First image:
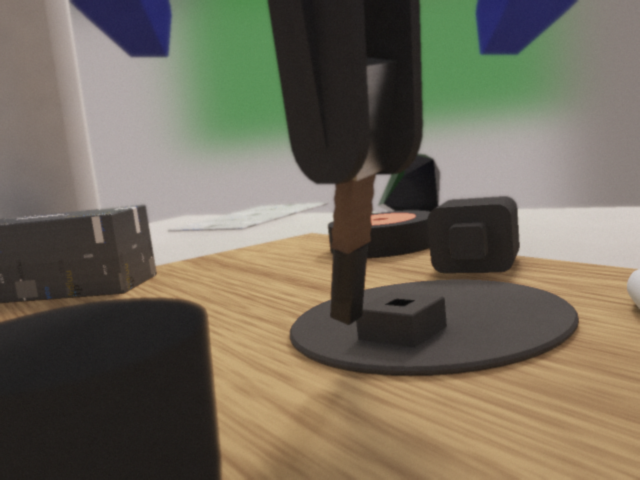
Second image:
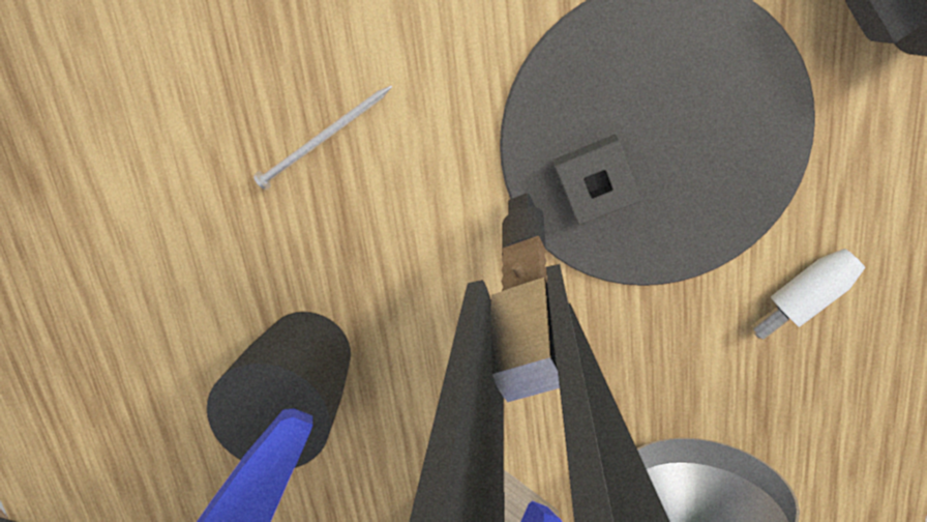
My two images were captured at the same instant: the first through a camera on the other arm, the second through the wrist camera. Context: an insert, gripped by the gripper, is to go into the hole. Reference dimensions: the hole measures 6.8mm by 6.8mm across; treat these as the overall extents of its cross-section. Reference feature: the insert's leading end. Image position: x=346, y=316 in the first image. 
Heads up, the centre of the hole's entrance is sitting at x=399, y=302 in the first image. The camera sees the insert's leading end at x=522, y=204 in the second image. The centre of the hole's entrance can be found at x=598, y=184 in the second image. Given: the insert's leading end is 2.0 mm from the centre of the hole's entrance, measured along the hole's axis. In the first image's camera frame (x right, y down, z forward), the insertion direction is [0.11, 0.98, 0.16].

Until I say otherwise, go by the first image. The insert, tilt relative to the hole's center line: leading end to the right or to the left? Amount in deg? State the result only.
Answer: Left, 9°

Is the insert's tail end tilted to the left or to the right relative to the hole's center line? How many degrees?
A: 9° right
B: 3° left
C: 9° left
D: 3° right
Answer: A

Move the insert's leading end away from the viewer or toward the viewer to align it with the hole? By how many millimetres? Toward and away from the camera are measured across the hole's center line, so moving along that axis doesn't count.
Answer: Away, 15.8 mm

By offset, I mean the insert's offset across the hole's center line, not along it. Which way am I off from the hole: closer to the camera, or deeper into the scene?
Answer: Closer to the camera.

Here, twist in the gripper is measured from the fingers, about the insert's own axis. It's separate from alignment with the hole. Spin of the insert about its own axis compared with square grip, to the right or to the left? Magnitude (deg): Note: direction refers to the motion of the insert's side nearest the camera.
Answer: Right, 11°

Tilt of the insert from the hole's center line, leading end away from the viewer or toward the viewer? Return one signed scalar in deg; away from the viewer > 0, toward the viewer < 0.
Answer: 14
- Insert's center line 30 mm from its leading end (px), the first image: x=353, y=211
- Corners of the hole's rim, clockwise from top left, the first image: x=383, y=304, x=396, y=298, x=416, y=300, x=404, y=306
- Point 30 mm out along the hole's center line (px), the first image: x=390, y=199
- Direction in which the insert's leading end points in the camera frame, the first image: [-0.04, 0.91, 0.41]
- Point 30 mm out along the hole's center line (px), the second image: x=613, y=216
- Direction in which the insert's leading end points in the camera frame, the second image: [0.05, -0.62, 0.78]
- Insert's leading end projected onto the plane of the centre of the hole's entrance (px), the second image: x=522, y=202
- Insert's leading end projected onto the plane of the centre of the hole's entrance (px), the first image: x=346, y=323
